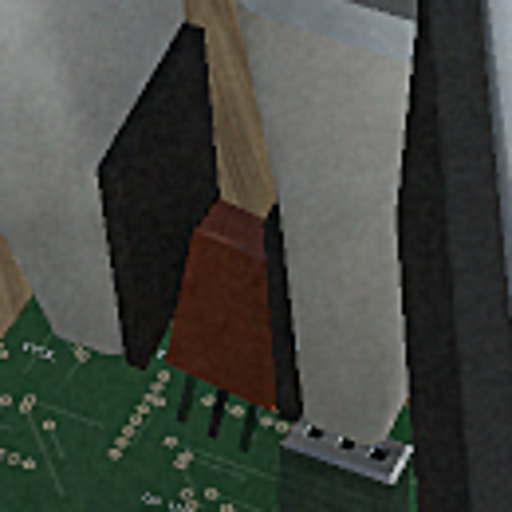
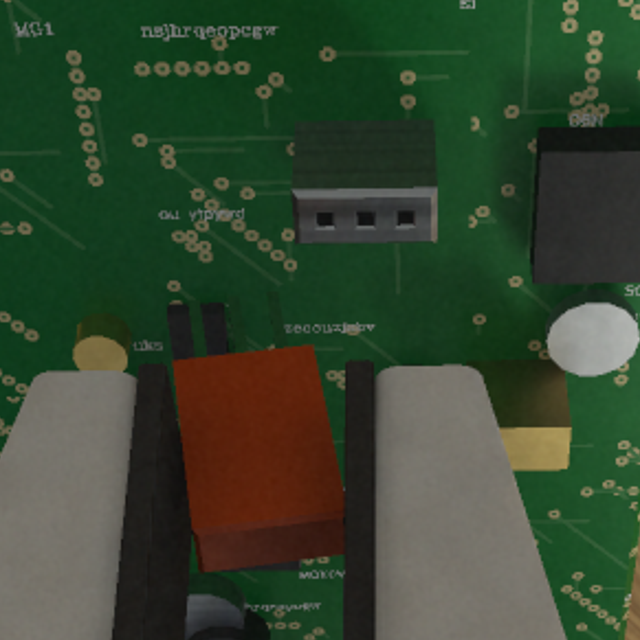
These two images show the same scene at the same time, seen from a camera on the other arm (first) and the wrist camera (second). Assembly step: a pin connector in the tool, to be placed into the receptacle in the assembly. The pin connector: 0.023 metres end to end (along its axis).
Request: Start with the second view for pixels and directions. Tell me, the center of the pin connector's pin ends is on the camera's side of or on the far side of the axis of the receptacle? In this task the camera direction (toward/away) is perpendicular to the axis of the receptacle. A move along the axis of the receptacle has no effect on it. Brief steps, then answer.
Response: The second view: tip at (233, 300), receptacle at (365, 220)
The first view: tip at (213, 433), receptacle at (347, 442)
Let g be the gap along the axis, d the offset away from the second view's camera, and s the offset to the right in the second view
s ≈ -8.2 mm
In the second view it looks 5.2 mm out along the axis: 0.57 g + 0.82 d + 0.06 s = 5.2
In the first view it looks 0.0 mm out along the axis: 0.65 g - 0.68 d - 0.34 s = 0.0
Solving: g = 1.7 mm, d = 5.7 mm
=> far side

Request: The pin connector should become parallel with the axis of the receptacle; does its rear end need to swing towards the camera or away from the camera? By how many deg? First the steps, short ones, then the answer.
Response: If it were straight, the pin connector would be seen about 37° from end-on
It's seen about 37° from end-on
Its rear end leans 37 - 37 = 0°
=> 0 deg

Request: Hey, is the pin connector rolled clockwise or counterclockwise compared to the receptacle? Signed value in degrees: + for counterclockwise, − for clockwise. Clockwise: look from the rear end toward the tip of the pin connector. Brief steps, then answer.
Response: Across its tip, its midline runs from (188, 305) to (278, 295)
Matched to the receptacle, that would run from (188, 305) to (278, 295)
So it's rolled about 0°
=> 0

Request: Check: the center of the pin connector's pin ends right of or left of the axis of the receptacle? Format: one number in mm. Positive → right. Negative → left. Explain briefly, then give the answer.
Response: Tip at (233, 300), receptacle at (365, 220)
Gap along the axis ≈ 1.7 mm
Pushed straight in, it lands at (234, 284)
Its miss has a component of 126.8 px left
Scale that way ≈ 15.53 px/mm
Offset = 126.8 / 15.53 = 8.2 mm
=> -8.2
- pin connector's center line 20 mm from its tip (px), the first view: (256, 260)
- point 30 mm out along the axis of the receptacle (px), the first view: (365, 149)
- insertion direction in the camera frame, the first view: [0.01, 0.64, 0.77]
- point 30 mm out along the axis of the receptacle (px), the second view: (363, 561)
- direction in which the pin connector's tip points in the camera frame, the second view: [-0.17, -0.74, 0.65]
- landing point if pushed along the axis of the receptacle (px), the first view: (213, 448)
